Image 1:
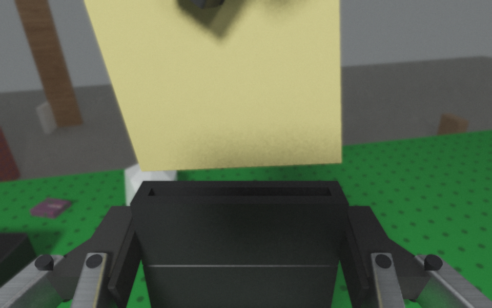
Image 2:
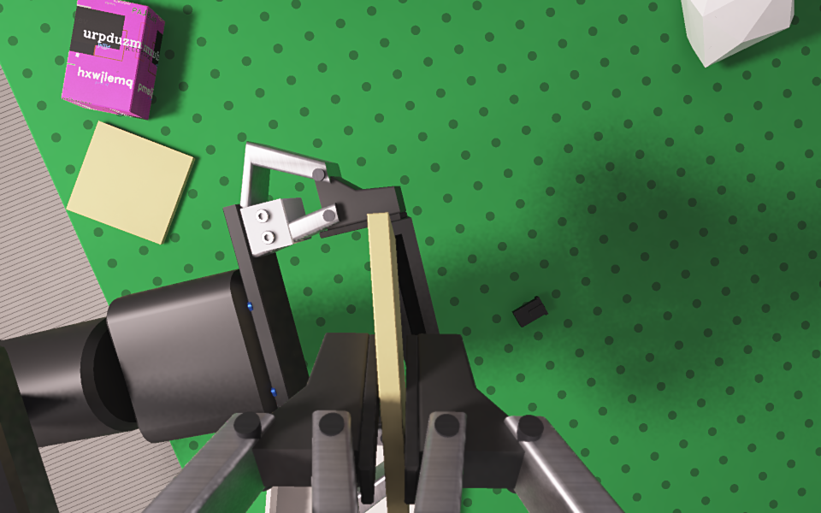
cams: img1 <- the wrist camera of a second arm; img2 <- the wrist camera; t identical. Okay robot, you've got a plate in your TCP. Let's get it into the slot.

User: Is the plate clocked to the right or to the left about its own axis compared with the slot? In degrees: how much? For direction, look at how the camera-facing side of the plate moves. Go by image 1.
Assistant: 9.8° left
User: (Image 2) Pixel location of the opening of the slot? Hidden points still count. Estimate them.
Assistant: (415, 321)
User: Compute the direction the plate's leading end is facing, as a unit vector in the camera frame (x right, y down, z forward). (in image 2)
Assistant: [-0.01, 0.05, 1.00]
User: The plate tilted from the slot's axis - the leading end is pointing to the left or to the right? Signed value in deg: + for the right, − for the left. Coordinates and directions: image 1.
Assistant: 8.2
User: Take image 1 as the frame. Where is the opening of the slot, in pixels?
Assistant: (239, 191)
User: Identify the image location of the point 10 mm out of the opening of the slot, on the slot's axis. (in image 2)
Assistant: (417, 328)
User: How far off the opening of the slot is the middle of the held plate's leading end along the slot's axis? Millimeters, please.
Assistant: 14.4 mm
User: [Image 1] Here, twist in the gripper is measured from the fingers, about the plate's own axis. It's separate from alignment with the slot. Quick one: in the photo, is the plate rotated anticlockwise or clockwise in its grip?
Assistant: It's rotated anticlockwise in its grip.
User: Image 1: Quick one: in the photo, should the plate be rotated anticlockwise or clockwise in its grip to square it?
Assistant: It should be rotated clockwise in its grip.
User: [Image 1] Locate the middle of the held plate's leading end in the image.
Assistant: (235, 164)
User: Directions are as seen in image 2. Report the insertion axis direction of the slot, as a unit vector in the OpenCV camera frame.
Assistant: [-0.04, -0.09, 1.00]
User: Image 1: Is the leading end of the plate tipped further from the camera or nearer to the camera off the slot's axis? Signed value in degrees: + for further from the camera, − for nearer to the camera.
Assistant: -0.8
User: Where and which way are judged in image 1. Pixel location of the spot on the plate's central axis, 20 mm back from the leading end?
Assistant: (224, 100)
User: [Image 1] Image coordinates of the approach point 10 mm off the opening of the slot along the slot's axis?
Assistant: (239, 165)
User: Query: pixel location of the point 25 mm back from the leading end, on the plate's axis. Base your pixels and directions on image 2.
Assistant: (393, 343)
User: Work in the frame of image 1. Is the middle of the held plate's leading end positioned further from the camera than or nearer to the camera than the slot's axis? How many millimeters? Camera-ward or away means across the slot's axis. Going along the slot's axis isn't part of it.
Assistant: 7.1 mm nearer
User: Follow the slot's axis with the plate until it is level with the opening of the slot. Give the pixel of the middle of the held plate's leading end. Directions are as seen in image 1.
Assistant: (236, 203)
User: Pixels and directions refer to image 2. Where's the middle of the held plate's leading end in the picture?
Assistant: (395, 334)
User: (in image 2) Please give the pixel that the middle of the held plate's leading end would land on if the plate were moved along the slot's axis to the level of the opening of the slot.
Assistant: (395, 324)
